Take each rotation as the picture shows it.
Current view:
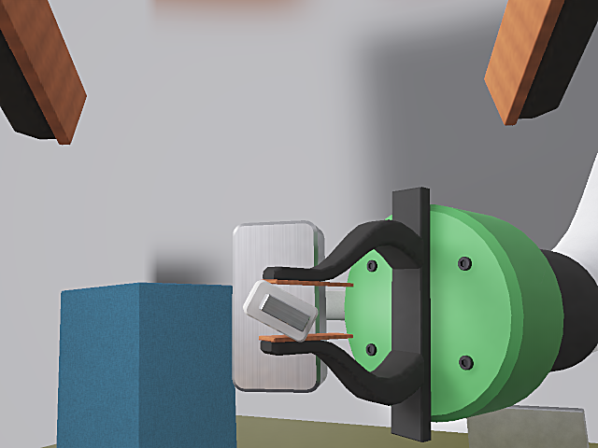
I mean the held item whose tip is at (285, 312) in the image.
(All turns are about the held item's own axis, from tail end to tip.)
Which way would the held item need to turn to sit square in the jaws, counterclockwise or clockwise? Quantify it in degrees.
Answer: Counterclockwise, 26°
